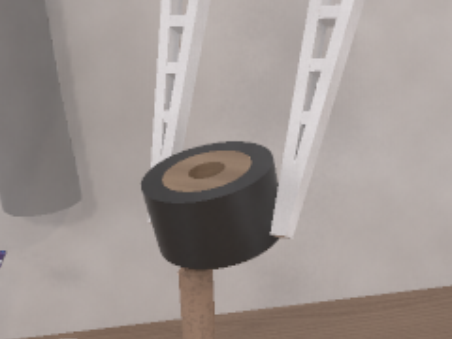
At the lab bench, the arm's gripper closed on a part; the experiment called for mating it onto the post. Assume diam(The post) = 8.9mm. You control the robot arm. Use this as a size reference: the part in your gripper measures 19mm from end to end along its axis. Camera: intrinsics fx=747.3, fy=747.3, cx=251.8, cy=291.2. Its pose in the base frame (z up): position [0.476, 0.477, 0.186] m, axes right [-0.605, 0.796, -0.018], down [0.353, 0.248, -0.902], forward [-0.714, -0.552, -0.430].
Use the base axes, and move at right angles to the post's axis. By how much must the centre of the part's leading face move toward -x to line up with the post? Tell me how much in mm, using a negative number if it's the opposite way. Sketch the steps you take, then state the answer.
Move to the right ≈ -7.5 mm, along [-0.66, 0.75, 0.00]
Move away from the viewer ≈ -1.9 mm, along [-0.75, -0.66, 0.00]
x: -7.5 × -0.66 + -1.9 × -0.75 = 6.4 mm
Answer: -6.4
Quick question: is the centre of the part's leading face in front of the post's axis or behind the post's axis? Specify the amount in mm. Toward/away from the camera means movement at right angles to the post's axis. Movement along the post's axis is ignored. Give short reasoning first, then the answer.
Bottom at (222, 236), post at (195, 267)
Gap along the axis ≈ 7.5 mm
Pushed straight on, it lands at (223, 263)
Its miss has a component of 2.9 px away from the viewer
Scale that way ≈ 1.53 px/mm
Offset = 2.9 / 1.53 = 1.9 mm
Answer: behind, 1.9 mm
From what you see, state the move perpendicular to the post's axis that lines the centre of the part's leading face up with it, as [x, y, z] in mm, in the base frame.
[6.3, -4.4, 0.0]
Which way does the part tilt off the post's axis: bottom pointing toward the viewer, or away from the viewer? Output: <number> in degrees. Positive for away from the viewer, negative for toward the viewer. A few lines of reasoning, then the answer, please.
Bottom at (222, 236)
10 mm back along its center line: (214, 201)
If it were straight, that would be at (221, 199)
The difference has a component of 1.6 px toward the viewer
At about 1.28 px/mm, that's 1.6 / 1.28 = 1.2 mm
Its top leans asin(1.2 / 10) = 7° that way, so its bottom points away from the viewer
Answer: 7
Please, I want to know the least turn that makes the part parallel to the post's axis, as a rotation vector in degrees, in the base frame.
[-3, -12, 0]
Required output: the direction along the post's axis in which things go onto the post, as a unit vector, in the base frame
[0.00, 0.00, -1.00]
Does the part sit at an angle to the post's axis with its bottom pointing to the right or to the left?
right
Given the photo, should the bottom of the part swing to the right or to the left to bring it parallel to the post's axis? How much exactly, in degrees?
left, 10°
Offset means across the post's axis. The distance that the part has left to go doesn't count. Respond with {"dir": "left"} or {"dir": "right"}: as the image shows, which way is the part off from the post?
{"dir": "right"}
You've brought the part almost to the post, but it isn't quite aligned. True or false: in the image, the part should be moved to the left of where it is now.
True
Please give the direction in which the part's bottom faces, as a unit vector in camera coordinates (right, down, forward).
[0.19, 0.82, 0.54]
